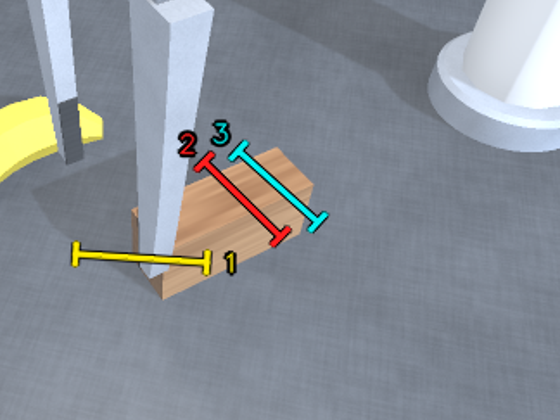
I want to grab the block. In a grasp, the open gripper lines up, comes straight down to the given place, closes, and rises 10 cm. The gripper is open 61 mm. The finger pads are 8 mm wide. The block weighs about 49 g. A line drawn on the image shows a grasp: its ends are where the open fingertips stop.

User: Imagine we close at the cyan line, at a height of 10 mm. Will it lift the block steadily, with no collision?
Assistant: No.
